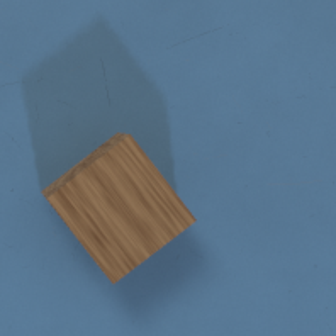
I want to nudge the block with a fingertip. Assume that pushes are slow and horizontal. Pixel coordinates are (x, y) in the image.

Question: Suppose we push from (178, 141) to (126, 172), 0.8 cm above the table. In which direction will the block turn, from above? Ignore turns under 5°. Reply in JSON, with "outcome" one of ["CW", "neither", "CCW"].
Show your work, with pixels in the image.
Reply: In the image, it goes mostly left.
The center of mass is at (115, 205).
The push's line passes above the center of mass.
Pushing left, above the center of mass, turns it counterclockwise.
Answer: {"outcome": "CCW"}
